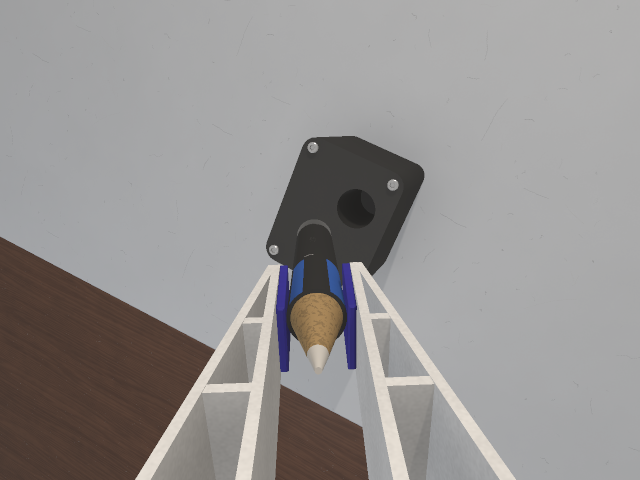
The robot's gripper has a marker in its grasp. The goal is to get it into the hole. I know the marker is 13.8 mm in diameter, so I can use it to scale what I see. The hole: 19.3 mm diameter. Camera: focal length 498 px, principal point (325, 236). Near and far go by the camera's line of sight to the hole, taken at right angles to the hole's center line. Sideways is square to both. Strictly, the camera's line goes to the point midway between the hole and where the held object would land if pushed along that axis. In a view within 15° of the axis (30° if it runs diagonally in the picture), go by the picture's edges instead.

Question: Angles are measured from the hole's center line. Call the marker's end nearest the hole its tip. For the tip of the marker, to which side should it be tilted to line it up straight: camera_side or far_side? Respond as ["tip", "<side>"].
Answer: ["tip", "camera_side"]
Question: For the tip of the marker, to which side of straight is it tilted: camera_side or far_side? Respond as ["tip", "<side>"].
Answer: ["tip", "far_side"]
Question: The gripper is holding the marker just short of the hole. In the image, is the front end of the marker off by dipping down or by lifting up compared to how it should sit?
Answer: up
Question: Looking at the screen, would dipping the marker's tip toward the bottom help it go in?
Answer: Yes
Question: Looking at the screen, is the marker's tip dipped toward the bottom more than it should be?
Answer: No
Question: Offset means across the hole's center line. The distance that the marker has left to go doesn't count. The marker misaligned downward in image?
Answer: Yes
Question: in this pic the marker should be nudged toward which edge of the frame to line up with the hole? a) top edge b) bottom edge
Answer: a
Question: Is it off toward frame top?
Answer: No
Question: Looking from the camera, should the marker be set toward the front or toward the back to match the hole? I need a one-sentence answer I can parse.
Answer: It should be set toward the front.
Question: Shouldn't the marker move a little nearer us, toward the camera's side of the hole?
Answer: Yes
